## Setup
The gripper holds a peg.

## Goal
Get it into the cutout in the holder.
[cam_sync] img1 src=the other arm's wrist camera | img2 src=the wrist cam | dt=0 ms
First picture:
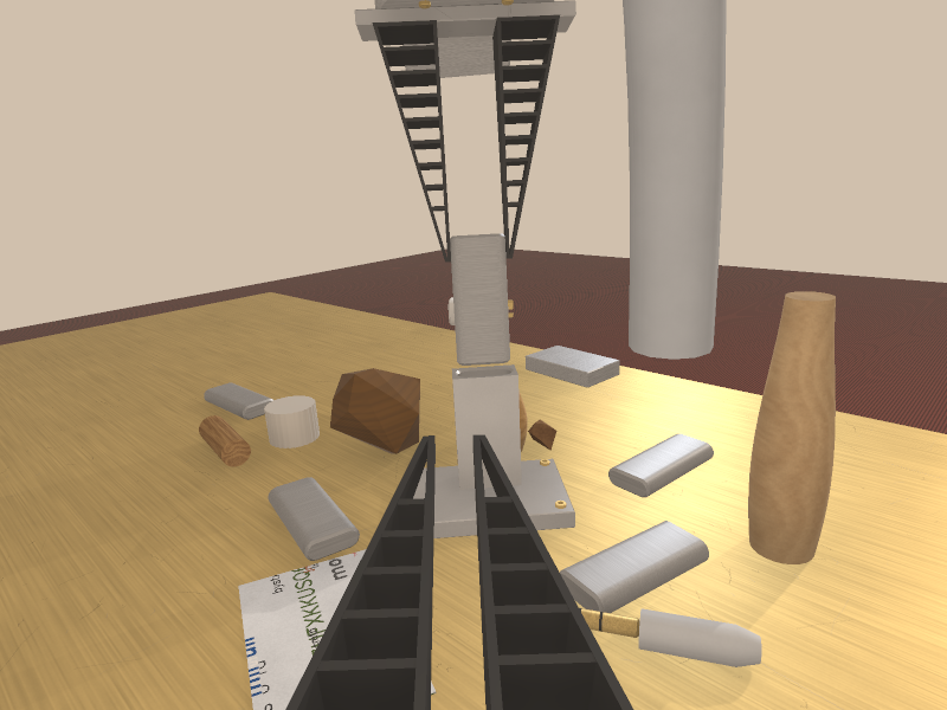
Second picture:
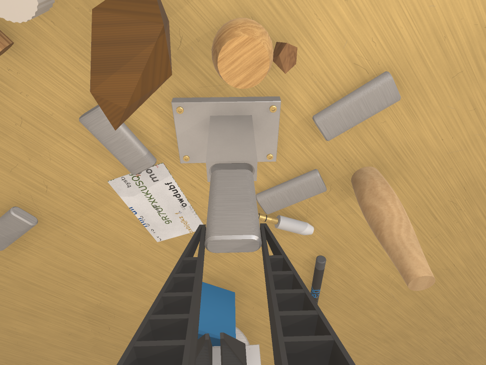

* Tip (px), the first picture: (483, 362)
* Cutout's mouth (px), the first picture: (484, 371)
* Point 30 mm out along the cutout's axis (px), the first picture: (481, 309)
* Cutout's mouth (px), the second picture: (231, 171)
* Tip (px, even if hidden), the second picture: (232, 176)
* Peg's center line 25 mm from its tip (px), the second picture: (232, 200)
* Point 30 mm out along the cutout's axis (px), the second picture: (232, 205)
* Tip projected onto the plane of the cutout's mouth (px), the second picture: (231, 171)
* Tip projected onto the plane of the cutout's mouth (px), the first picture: (484, 371)

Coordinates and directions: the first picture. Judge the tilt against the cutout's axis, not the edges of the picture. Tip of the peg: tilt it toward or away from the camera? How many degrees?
Away, 7°

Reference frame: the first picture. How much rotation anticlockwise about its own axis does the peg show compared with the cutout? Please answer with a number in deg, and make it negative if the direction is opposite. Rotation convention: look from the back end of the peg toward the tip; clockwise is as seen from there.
0
